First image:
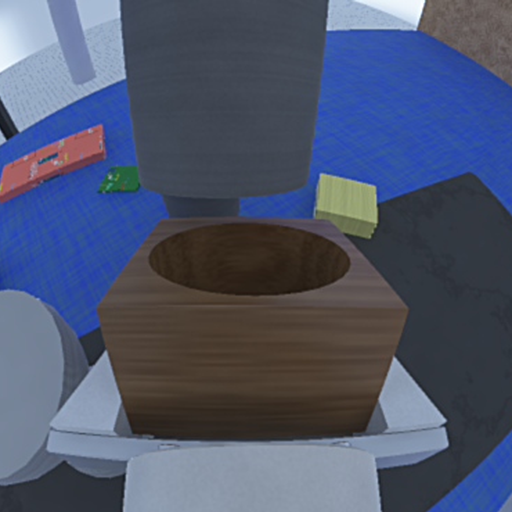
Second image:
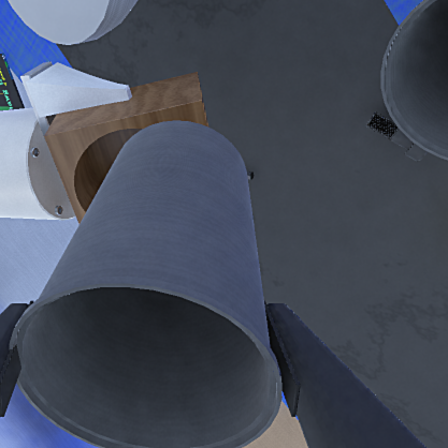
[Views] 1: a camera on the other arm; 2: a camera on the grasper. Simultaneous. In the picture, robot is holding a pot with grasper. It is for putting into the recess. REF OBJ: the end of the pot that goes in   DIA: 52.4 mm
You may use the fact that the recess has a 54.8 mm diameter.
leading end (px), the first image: [223, 173]
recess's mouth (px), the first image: [249, 249]
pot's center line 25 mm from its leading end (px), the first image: [223, 95]
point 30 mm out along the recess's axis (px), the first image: [251, 137]
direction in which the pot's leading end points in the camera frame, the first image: [-0.01, 0.75, 0.66]
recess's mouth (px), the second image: [135, 186]
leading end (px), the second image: [179, 182]
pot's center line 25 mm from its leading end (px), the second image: [172, 219]
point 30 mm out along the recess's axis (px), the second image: [130, 224]
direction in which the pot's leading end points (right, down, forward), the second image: [0.16, -0.53, 0.84]
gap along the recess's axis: 18 mm
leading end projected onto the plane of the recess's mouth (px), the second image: [178, 161]
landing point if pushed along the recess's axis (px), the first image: [224, 227]
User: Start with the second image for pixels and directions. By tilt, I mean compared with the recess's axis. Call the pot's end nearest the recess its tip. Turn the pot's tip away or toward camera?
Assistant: away
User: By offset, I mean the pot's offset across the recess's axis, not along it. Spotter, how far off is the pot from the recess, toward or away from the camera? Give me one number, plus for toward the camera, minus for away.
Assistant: +13 mm
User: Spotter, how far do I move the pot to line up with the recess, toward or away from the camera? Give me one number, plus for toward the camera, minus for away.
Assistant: -13 mm
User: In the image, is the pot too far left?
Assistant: No
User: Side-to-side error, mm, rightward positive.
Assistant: 18 mm
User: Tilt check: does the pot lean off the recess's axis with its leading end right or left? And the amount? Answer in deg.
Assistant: 6° right
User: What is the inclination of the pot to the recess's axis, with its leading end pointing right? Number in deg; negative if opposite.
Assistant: 6
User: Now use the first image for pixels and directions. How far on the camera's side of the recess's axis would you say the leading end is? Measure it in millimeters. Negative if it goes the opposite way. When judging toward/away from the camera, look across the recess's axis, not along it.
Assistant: -21
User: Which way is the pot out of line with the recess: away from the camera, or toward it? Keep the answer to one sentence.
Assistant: It is out of line away from the camera.
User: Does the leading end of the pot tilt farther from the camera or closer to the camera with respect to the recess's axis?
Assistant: farther
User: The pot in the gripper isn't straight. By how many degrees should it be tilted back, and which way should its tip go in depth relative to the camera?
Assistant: 7°, tip toward the camera
